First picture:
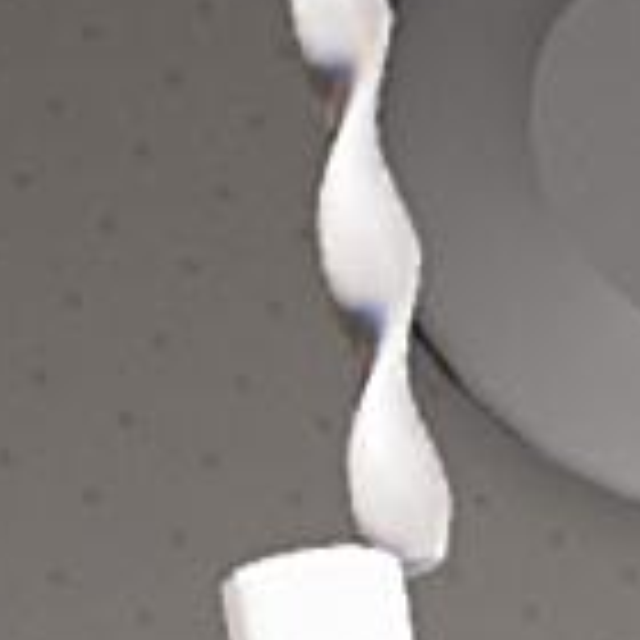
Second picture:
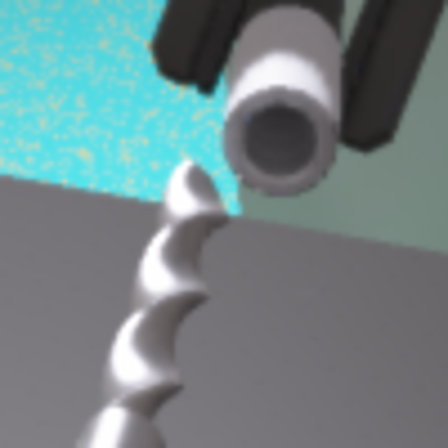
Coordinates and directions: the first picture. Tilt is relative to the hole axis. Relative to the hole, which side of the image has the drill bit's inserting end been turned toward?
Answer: Left

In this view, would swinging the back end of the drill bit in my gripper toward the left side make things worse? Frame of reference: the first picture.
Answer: No

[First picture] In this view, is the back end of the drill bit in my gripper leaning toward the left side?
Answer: No

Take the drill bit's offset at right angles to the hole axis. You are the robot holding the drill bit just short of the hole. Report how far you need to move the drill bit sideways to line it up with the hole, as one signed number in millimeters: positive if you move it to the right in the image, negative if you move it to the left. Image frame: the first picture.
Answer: -5.8 mm

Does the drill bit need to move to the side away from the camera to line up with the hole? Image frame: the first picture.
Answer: No

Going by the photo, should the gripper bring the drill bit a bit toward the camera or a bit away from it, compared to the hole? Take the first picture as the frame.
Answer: A bit toward the camera, 5.7 mm.

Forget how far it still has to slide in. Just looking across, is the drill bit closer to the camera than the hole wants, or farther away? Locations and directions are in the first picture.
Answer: farther away
